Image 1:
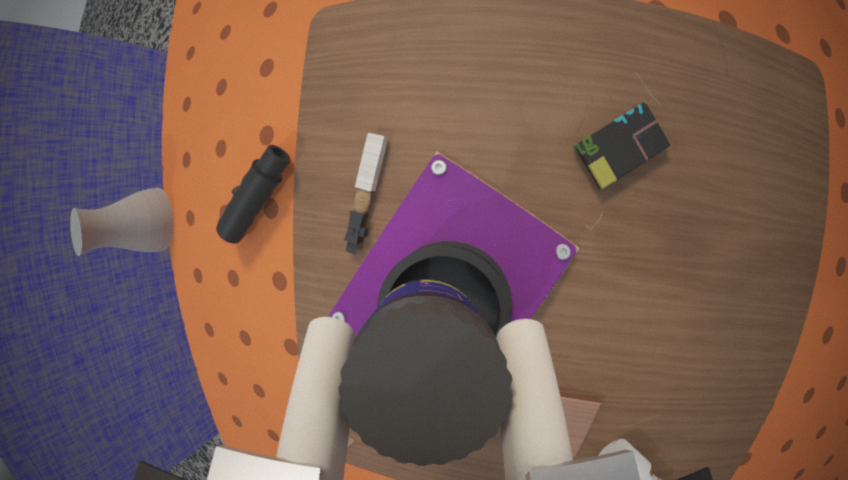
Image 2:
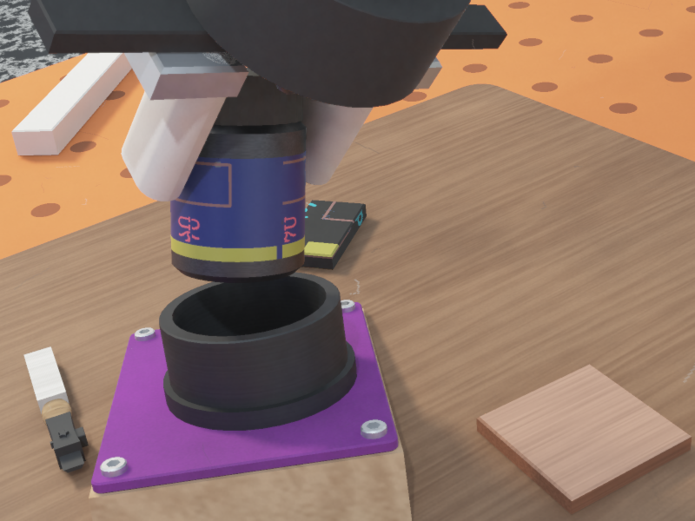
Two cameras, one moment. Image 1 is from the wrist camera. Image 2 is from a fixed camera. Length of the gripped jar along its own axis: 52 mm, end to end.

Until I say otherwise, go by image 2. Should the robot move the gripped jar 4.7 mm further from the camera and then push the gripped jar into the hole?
No. Swing the gripped jar's back end 9° to the left and 5° nearer to the camera, pivoting on its leading end. Then make that move, and guide it straight in.
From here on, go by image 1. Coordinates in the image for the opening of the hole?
(441, 314)
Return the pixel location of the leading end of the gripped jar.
(426, 330)
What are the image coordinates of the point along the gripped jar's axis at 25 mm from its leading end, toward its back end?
(425, 353)
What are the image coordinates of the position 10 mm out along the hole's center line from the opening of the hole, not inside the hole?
(438, 319)
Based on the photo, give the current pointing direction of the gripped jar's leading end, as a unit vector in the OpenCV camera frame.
[0.01, 0.01, 1.00]
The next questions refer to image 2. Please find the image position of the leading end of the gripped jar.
(238, 268)
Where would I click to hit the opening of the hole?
(249, 304)
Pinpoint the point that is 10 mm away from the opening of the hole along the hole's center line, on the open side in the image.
(244, 270)
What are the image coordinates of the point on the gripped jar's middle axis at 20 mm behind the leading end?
(238, 194)
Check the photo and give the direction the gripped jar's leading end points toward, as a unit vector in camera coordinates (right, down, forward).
[-0.02, 0.97, 0.23]
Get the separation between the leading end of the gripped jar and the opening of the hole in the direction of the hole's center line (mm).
12.5
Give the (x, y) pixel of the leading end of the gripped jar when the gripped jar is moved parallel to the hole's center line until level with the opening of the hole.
(245, 311)
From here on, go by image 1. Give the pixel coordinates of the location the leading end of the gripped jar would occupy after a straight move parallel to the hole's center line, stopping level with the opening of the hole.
(431, 322)
